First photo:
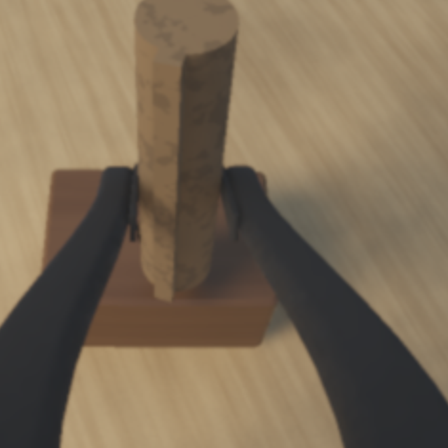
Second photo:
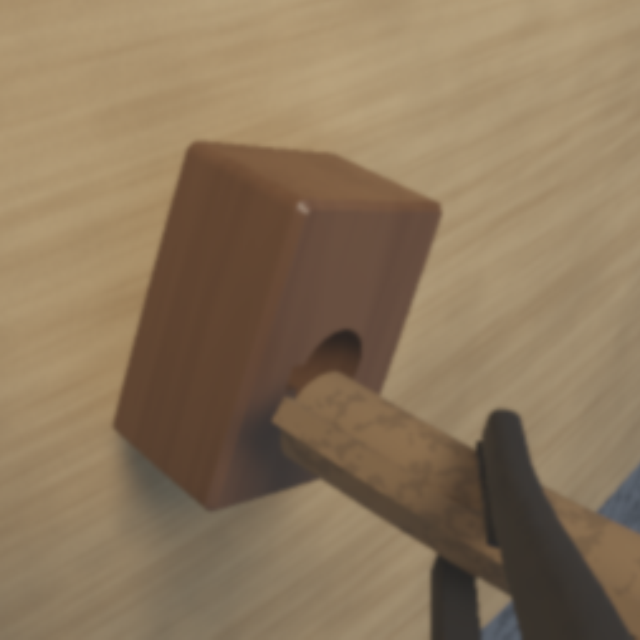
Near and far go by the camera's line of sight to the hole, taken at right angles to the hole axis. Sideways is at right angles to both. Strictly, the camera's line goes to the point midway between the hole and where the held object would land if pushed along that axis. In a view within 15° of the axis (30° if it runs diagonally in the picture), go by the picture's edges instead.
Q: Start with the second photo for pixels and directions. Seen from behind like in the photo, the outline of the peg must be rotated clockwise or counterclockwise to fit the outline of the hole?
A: counterclockwise

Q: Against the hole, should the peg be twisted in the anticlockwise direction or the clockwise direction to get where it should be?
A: anticlockwise

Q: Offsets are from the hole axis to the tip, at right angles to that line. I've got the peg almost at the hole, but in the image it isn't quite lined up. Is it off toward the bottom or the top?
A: bottom

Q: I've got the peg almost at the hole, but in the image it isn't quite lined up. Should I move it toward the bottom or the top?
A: top

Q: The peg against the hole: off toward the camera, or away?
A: toward the camera

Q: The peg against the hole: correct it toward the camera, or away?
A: away

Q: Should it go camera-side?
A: No.
